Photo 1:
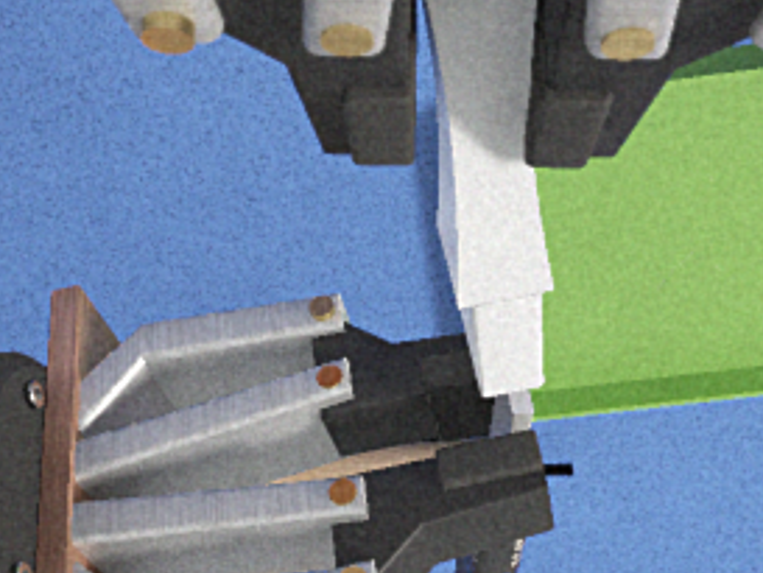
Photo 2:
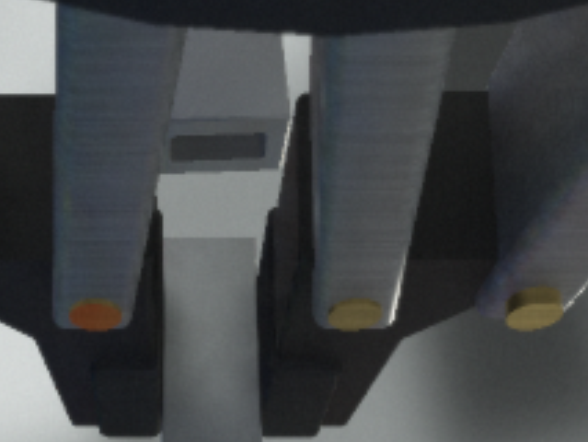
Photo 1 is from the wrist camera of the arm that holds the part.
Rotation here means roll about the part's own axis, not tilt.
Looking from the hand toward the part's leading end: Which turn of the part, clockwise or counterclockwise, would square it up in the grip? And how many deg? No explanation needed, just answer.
Clockwise, 10.3 degrees

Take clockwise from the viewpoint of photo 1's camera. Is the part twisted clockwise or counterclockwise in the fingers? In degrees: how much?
Counterclockwise, 10.3 degrees

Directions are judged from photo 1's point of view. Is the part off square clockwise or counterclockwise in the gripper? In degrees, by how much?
Counterclockwise, 10.3 degrees
